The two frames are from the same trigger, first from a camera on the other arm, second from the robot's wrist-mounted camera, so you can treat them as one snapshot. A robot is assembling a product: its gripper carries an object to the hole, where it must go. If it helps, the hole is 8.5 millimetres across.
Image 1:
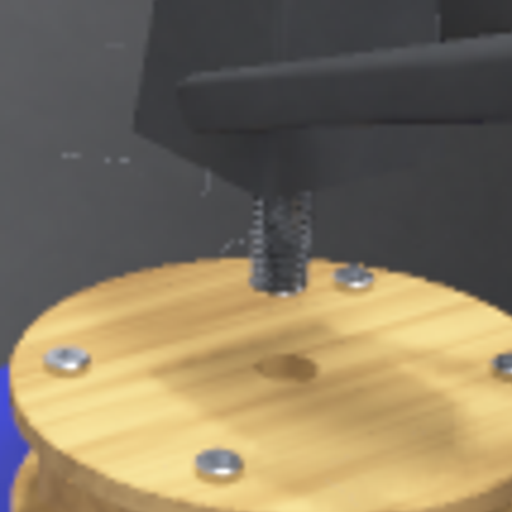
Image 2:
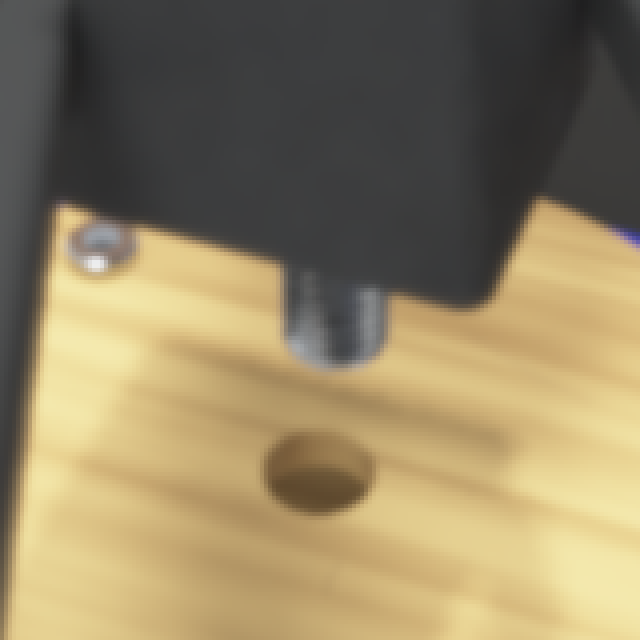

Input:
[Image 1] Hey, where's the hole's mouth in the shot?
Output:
[287, 368]
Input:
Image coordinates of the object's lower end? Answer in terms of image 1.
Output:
[278, 285]
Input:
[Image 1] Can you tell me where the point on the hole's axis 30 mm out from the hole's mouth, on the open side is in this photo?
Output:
[301, 155]
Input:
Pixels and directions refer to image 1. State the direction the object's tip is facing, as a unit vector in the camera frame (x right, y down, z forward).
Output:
[-0.04, 0.85, 0.52]
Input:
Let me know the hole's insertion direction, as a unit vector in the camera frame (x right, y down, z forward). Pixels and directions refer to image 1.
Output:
[-0.03, 0.85, 0.52]
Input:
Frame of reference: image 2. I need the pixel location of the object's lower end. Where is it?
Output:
[335, 337]
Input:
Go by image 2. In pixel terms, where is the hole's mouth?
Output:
[318, 471]
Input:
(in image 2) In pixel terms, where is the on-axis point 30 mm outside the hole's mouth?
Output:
[318, 157]
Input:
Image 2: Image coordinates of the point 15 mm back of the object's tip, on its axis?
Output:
[336, 177]
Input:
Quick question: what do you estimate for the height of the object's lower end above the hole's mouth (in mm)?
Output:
10.9
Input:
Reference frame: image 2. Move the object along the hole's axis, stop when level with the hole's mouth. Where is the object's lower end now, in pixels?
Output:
[334, 443]
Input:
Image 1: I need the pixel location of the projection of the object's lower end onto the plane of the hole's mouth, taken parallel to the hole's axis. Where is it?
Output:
[274, 359]
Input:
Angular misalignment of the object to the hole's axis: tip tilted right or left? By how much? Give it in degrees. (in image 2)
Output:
0.2° left
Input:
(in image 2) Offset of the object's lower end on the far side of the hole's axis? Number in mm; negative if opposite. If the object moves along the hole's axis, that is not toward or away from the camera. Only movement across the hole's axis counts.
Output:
+2.9
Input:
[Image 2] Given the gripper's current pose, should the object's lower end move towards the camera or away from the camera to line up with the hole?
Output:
Towards
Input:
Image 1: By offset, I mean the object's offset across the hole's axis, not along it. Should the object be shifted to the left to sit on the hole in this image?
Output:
No
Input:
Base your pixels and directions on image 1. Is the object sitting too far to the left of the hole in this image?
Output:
Yes
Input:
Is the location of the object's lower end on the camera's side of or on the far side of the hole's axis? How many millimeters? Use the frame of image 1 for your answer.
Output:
2.4 mm to the far side
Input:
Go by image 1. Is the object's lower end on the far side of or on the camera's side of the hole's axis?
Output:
Far side
